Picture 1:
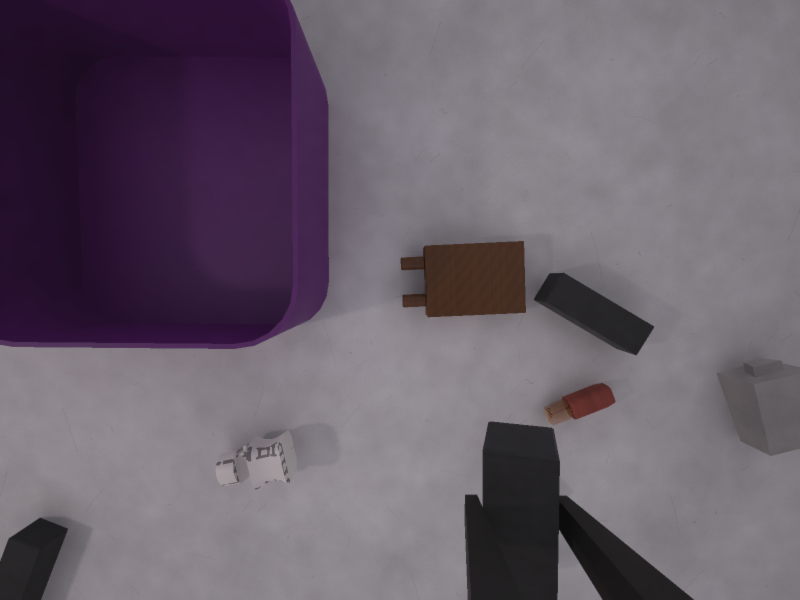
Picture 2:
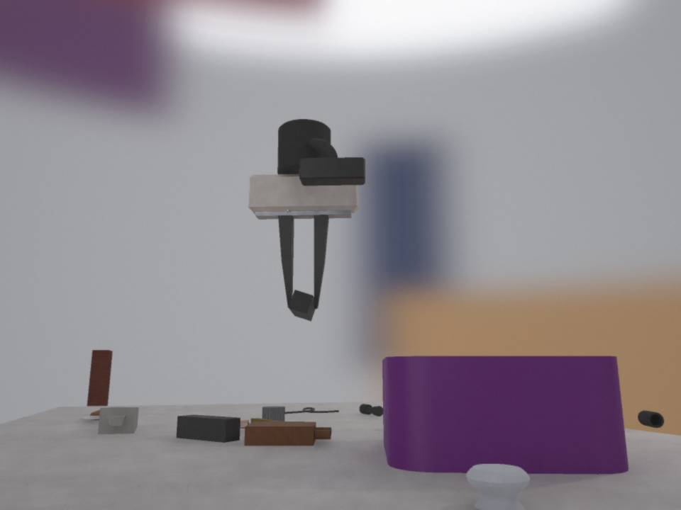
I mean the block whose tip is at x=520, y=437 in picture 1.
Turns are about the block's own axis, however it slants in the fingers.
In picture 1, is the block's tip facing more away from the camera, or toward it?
Toward
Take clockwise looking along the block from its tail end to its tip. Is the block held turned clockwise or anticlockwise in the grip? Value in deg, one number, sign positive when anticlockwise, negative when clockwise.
18
